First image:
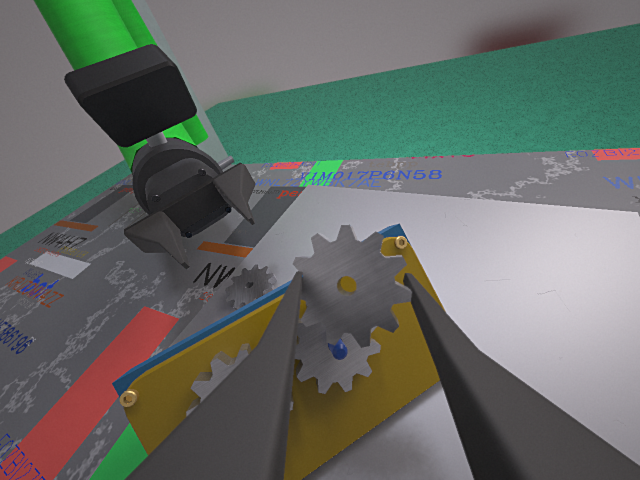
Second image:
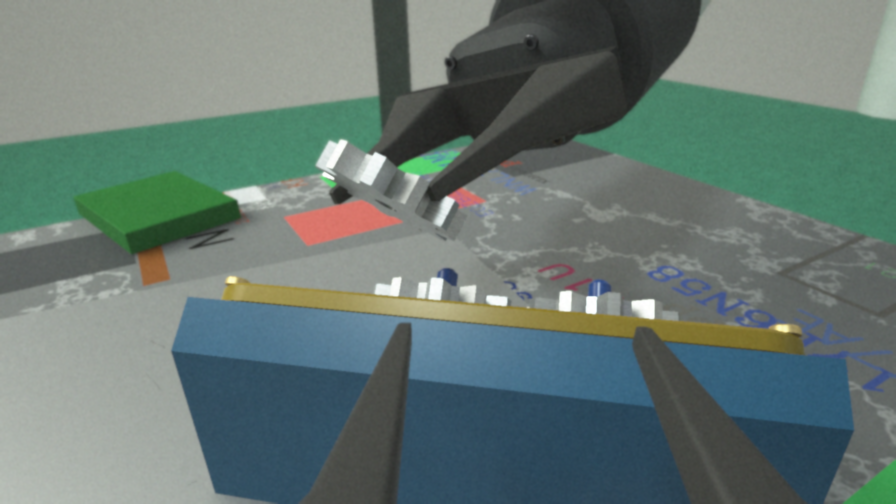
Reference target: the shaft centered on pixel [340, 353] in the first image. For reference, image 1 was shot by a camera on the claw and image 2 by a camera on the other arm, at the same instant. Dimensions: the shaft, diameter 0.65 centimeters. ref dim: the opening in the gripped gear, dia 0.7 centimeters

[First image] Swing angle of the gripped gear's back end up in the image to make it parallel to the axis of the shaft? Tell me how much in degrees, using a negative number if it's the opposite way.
2.0
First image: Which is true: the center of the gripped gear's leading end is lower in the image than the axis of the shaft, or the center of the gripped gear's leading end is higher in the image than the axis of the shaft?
higher
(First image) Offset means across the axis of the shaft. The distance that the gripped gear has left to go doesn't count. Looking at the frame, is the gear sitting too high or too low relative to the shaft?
Too high
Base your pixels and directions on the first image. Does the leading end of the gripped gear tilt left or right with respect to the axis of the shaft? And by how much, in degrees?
right, 23.8°
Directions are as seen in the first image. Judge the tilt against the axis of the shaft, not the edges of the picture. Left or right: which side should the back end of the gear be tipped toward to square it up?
Right
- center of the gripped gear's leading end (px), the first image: (349, 282)
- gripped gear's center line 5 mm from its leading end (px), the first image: (347, 284)
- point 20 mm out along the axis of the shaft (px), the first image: (355, 377)
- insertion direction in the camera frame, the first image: [-0.16, 0.06, 0.99]
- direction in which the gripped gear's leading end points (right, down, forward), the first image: [0.25, 0.03, 0.97]
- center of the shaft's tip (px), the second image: (448, 269)
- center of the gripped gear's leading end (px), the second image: (385, 205)
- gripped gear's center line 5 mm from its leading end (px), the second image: (394, 189)
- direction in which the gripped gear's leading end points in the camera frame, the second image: [-0.46, 0.88, -0.10]
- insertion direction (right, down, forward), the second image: [-0.13, 0.93, -0.34]
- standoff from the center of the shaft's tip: 8.9 mm
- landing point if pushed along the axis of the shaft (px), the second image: (380, 234)
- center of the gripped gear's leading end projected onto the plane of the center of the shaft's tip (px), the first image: (343, 280)
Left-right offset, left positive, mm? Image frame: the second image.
21.1 mm
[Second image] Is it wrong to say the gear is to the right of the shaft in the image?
Yes
